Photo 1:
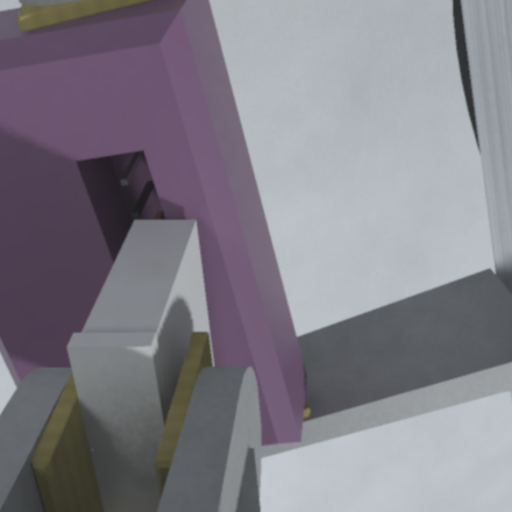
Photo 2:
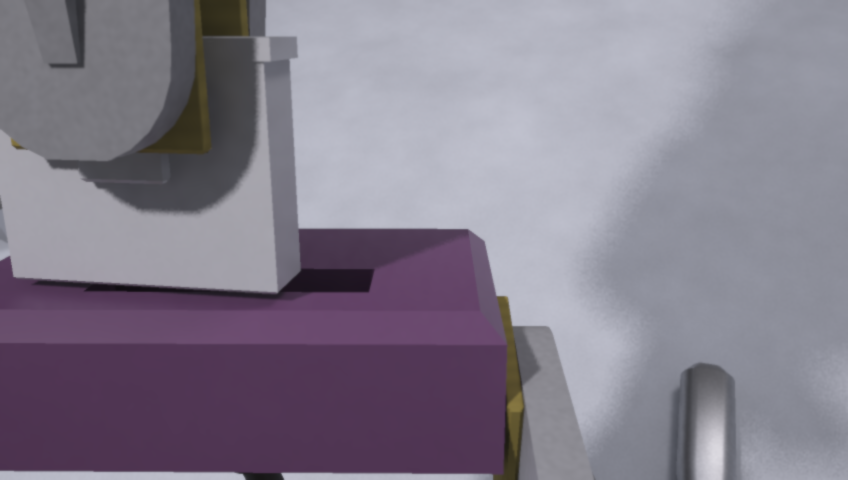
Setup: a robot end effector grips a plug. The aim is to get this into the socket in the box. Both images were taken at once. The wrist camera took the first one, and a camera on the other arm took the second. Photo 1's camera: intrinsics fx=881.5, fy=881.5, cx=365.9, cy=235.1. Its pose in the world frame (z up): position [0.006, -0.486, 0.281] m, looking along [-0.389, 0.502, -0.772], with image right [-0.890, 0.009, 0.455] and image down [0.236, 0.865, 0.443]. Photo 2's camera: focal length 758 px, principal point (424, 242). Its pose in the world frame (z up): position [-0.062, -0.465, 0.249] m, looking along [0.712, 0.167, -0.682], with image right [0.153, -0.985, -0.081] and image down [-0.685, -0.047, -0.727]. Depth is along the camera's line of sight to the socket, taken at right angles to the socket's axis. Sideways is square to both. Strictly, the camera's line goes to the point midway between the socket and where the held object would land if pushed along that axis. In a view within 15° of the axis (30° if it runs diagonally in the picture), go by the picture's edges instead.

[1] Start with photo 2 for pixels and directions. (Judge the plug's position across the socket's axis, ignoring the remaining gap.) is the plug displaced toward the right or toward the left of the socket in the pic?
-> toward the left
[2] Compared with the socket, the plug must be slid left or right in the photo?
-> Right
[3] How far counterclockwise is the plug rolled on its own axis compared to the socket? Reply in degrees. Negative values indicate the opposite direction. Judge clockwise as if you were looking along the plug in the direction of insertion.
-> -9
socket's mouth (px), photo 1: (149, 269)
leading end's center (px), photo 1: (181, 323)
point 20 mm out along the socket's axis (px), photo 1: (104, 382)
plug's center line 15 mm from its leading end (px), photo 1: (153, 410)
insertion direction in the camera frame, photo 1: [0.00, -0.50, 0.86]
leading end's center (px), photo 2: (159, 276)
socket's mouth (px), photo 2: (235, 279)
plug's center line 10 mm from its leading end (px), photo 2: (148, 181)
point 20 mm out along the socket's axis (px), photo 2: (220, 87)
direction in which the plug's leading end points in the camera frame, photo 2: [0.00, 0.96, 0.28]
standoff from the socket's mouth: 1.0 mm
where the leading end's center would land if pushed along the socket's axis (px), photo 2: (160, 285)
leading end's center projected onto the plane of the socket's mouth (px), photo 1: (182, 318)
